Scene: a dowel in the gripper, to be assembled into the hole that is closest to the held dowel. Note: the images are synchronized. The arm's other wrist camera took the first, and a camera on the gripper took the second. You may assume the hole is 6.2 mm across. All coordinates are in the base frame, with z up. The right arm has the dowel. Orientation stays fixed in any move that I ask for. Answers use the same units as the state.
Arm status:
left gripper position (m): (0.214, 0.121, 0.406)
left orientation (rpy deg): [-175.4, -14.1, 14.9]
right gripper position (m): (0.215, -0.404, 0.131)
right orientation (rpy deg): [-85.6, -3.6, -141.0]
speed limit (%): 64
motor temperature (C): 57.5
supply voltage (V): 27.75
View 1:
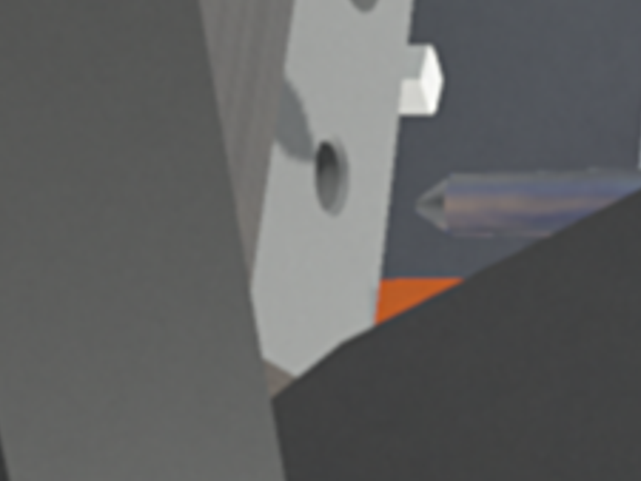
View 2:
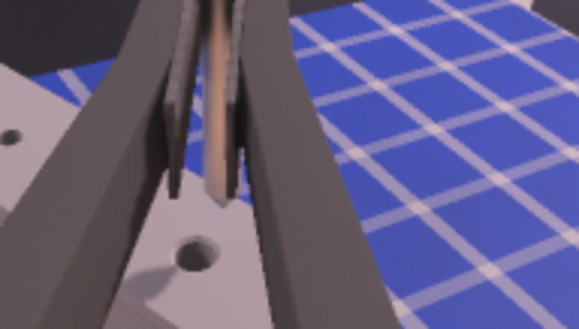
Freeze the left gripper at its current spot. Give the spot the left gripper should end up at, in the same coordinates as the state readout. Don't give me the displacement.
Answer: (0.214, 0.121, 0.406)
